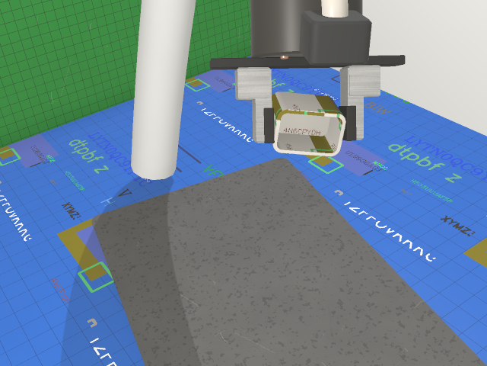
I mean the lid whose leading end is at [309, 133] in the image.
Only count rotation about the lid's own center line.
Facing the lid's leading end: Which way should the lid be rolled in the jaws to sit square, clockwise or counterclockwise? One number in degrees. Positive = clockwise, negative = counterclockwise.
-6.4
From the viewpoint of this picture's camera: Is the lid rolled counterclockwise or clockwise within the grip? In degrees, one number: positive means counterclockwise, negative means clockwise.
-6.4
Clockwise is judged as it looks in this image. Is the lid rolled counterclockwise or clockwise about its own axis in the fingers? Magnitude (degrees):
clockwise, 6.4°
